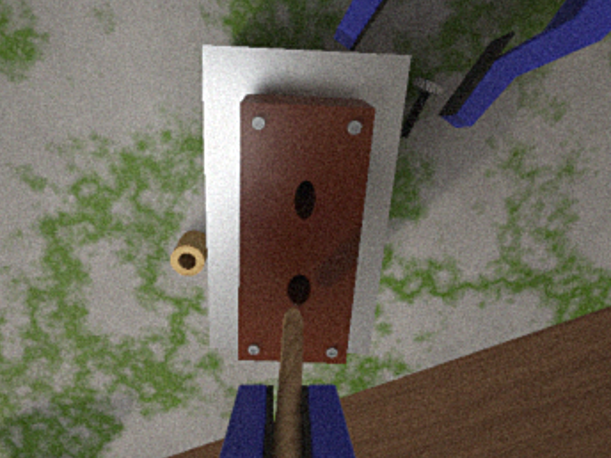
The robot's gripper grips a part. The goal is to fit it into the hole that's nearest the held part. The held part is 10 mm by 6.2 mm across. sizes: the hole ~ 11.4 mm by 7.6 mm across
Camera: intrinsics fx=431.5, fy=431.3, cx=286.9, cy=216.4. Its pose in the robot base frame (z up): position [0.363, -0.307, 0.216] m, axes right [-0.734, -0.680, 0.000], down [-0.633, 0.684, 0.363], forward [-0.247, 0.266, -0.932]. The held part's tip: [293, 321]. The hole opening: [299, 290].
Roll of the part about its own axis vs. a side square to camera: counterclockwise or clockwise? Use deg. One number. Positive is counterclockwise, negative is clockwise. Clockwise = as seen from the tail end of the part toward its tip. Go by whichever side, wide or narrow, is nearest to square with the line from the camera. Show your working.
Across its tip, its midline runs from [283, 321] to [302, 321]
Square to the camera, that would run from [283, 321] to [302, 322]
So it's rolled about 2° counterclockwise
So: 2
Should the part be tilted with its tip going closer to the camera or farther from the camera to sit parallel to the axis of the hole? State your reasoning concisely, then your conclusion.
If it were straight, the part would be seen about 35° from end-on
It's seen about 33° from end-on
Its tail end leans 35 - 33 = 2° closer to the camera, so its tip points farther from the camera
So: Closer
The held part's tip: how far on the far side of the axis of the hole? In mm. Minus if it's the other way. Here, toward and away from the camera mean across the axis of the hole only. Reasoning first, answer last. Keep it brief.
Tip at [293, 321], hole at [299, 290]
Gap along the axis ≈ 9.1 mm
Pushed straight in, it lands at [292, 305]
Its miss has a component of 15.2 px farther from the camera
Scale that way ≈ 2.59 px/mm
Offset = 15.2 / 2.59 = 5.9 mm
So: 5.9
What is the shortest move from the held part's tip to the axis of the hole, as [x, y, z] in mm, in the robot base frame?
[2.5, -5.8, 0.0]
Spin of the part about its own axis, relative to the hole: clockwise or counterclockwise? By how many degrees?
Counterclockwise, 3 deg
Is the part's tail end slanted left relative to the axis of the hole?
Yes
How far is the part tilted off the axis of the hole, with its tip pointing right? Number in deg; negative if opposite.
2
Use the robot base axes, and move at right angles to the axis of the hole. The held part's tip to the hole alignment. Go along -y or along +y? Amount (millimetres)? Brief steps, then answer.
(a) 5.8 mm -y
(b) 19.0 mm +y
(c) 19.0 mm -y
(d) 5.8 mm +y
Move right ≈ 2.4 mm, along [-0.71, -0.71, 0.00]
Move farther from the camera ≈ -5.8 mm, along [-0.71, 0.71, 0.00]
y: 2.4 × -0.71 + -5.8 × 0.71 = -5.8 mm
So: a
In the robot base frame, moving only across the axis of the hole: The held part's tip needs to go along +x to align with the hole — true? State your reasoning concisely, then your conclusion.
Move right ≈ 2.4 mm, along [-0.71, -0.71, 0.00]
Move farther from the camera ≈ -5.8 mm, along [-0.71, 0.71, 0.00]
x: 2.4 × -0.71 + -5.8 × -0.71 = 2.4 mm
So: Yes
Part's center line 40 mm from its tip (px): [288, 420]
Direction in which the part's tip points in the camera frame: [0.04, -0.33, 0.94]
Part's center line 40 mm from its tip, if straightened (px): [295, 424]
